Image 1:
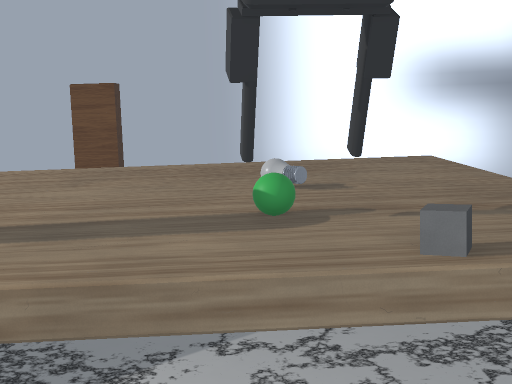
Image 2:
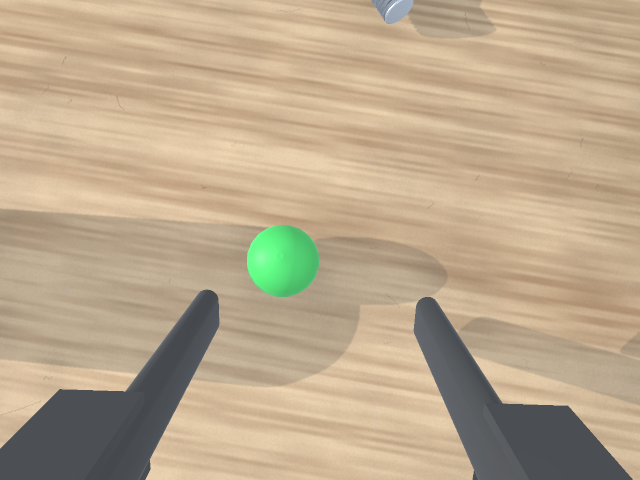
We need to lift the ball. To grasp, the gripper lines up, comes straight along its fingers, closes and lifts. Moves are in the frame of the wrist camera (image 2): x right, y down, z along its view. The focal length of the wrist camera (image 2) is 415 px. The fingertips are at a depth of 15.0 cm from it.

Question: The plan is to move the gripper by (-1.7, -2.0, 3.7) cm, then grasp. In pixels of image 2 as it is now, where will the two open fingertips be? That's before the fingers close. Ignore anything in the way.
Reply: (202, 253) and (359, 258)

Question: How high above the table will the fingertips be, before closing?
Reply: 1.4 cm

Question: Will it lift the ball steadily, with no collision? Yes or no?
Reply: Yes

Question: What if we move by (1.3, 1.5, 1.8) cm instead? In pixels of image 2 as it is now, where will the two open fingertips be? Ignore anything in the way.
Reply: (261, 339) and (435, 345)
